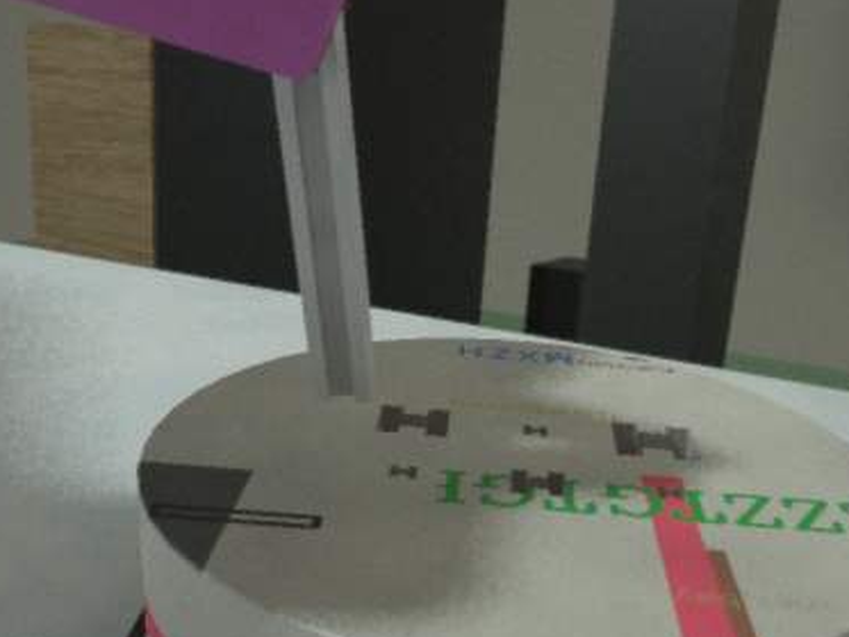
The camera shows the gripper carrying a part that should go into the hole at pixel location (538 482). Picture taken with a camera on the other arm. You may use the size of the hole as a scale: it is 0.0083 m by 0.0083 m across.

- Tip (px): (346, 389)
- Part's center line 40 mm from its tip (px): (314, 106)
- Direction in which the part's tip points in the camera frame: [-0.01, 0.83, 0.55]
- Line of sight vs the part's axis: 61.6 deg
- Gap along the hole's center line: 12 mm
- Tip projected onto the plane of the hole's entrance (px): (343, 465)
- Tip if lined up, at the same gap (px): (546, 407)

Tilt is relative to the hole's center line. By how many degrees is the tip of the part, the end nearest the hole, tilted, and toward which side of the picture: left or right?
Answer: 6.1° to the right

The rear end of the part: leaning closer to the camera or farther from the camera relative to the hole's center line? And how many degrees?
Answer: Closer, 8.2 deg

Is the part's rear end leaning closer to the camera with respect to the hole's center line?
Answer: Yes

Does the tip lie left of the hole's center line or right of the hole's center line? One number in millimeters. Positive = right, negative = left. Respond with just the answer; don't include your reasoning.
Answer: -29

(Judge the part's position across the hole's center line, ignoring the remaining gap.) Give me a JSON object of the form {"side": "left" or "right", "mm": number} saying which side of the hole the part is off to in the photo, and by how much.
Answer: {"side": "left", "mm": 29}

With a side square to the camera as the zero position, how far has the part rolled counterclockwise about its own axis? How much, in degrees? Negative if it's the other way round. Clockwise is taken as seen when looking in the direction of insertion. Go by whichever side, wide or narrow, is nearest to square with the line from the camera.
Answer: -10.0
